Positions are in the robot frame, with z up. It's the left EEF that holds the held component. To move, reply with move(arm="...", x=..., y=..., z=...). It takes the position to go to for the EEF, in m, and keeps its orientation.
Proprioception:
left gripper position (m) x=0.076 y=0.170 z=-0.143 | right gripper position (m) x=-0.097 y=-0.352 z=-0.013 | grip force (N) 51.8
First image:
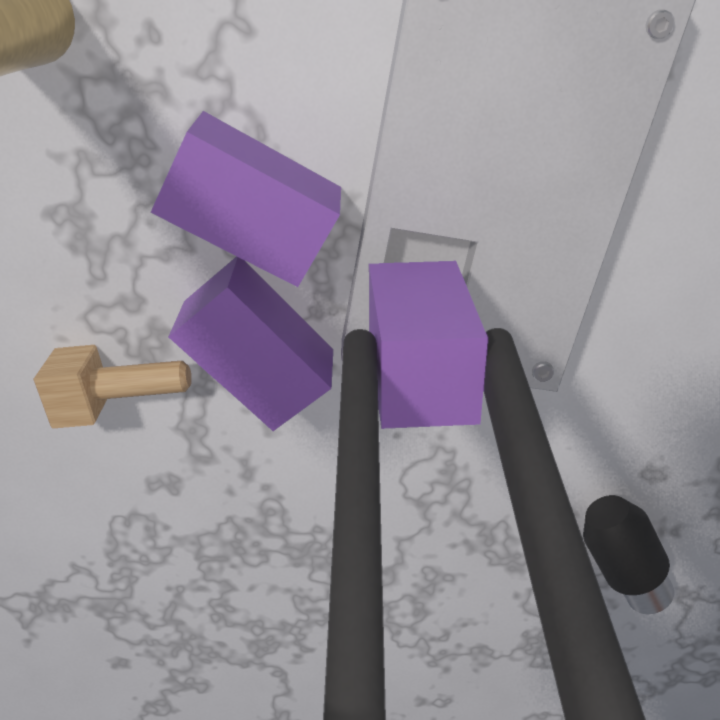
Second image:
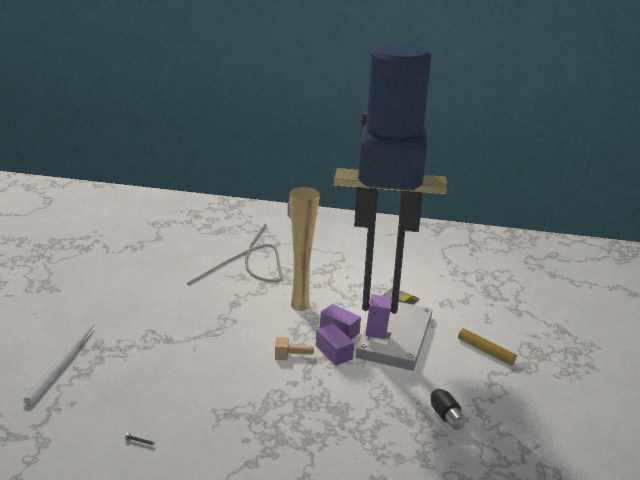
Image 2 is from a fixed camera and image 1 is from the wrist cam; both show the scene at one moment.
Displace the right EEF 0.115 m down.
move(arm="right", x=-0.097, y=-0.352, z=-0.128)
